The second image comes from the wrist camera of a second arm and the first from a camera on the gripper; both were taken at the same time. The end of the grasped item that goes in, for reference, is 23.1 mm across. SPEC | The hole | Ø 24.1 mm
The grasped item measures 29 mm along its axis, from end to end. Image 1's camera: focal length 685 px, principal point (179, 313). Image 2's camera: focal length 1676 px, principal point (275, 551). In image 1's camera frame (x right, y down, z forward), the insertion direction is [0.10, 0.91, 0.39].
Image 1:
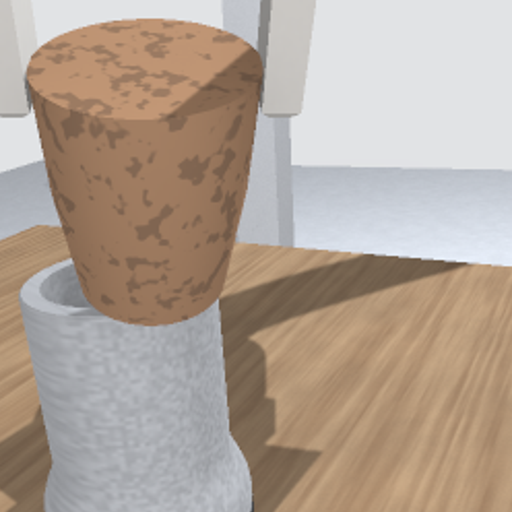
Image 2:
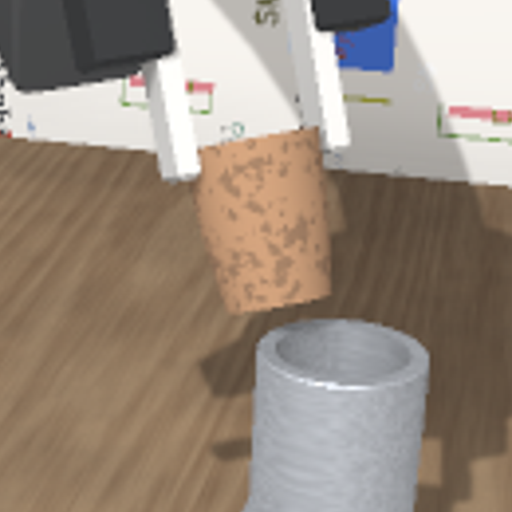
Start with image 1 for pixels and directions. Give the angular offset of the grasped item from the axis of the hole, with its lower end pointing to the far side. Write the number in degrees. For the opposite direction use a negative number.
21

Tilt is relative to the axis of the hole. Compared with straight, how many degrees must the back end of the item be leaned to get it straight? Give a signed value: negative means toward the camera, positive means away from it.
+21°

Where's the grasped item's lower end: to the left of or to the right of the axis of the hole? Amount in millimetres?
Right, 5.1 mm

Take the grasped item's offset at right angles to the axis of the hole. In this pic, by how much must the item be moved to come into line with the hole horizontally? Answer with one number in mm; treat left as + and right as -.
+5.1 mm

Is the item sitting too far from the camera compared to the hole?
No

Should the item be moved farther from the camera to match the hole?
Yes

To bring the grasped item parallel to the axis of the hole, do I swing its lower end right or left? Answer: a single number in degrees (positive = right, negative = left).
3

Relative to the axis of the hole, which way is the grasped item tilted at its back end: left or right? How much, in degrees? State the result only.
Right, 3°
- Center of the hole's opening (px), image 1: (117, 277)
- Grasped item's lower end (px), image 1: (152, 275)
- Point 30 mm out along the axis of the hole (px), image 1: (87, 72)
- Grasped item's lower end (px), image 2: (279, 302)
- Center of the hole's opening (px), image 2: (343, 351)
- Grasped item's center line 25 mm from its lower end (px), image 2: (254, 161)
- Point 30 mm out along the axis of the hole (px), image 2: (357, 184)
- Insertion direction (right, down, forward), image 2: [-0.06, 0.87, 0.49]
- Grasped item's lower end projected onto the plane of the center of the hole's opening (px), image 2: (277, 326)
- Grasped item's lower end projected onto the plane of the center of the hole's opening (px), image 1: (156, 307)
